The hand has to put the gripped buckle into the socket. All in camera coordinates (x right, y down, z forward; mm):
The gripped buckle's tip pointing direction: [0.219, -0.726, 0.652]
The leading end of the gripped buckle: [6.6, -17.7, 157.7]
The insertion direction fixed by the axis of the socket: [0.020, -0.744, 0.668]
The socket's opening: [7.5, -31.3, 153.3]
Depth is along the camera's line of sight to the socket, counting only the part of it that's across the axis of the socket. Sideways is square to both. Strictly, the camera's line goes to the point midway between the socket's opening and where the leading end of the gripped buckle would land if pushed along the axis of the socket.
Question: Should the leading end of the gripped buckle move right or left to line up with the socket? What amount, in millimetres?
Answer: Right, 1.3 mm
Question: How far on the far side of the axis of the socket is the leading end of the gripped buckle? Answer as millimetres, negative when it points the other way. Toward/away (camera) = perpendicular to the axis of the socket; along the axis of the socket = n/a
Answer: 12.3
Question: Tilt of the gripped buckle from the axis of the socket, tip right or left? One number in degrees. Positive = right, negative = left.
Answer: 12
